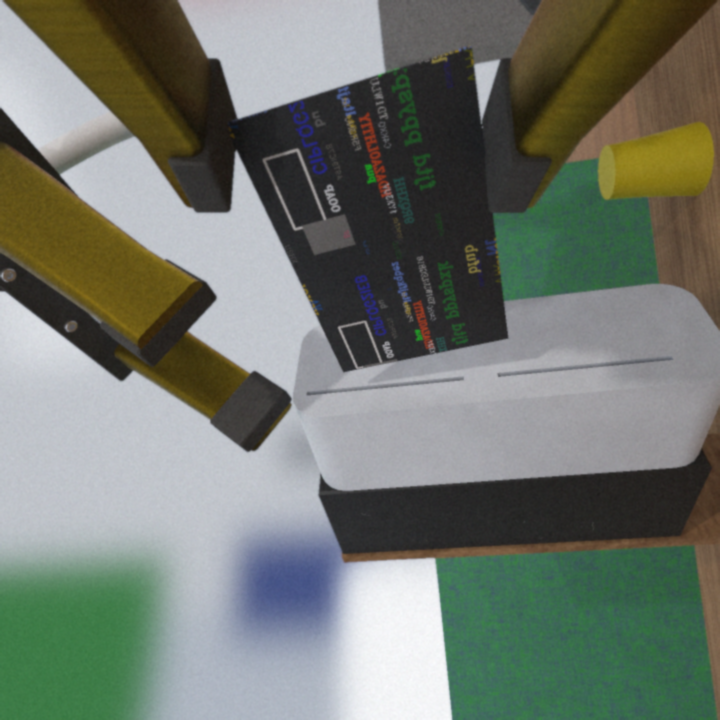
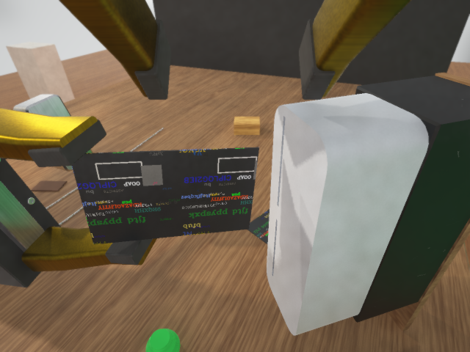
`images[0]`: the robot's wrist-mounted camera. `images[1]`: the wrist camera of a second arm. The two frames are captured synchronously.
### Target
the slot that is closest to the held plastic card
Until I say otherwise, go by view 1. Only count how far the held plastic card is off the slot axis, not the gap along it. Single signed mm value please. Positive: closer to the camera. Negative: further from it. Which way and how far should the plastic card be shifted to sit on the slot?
-3
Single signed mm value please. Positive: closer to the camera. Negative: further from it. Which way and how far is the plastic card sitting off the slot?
3
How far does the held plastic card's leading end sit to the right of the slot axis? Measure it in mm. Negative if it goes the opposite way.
15
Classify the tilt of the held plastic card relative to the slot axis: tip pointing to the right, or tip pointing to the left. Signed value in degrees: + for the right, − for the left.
7
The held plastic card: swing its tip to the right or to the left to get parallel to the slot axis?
left
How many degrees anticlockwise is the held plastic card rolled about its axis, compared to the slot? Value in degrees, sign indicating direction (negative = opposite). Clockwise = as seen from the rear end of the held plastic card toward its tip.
2
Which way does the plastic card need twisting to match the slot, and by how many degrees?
Clockwise, 2°
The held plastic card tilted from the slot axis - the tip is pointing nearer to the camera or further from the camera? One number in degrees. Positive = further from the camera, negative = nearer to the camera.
4
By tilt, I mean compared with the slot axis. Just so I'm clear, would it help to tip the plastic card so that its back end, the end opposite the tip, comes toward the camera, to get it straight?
No
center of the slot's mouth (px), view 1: (383, 386)
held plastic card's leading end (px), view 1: (423, 355)
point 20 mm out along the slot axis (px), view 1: (374, 343)
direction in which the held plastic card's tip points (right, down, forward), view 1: [0.28, 0.65, 0.71]
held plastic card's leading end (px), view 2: (253, 191)
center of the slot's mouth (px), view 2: (280, 166)
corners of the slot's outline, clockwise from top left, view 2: (283, 116), (285, 118), (278, 206), (277, 204)
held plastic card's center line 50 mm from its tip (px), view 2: (159, 198)
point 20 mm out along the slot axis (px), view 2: (244, 172)
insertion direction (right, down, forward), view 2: [0.96, -0.18, 0.21]
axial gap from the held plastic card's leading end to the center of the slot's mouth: 14 mm
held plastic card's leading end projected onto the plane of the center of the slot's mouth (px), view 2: (277, 186)
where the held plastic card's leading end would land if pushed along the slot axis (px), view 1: (427, 385)
